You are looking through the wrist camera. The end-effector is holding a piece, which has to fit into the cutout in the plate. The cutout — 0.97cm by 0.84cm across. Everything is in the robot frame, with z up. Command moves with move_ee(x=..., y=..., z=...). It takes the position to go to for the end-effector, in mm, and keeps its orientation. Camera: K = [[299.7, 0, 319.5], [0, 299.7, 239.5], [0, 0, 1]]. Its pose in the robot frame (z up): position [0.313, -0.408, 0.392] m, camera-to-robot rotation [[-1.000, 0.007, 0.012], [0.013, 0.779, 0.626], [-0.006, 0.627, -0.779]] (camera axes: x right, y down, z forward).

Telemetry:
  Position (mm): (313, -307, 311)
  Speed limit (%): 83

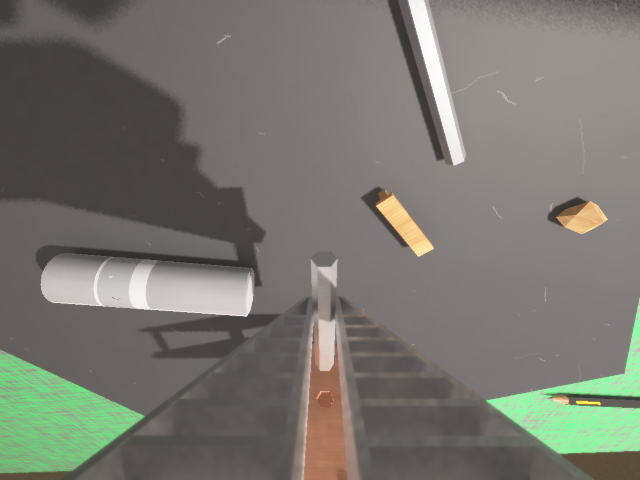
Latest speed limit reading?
83%
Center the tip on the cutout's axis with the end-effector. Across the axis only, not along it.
move_ee(x=313, y=-307, z=313)
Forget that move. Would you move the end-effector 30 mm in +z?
move_ee(x=313, y=-307, z=341)
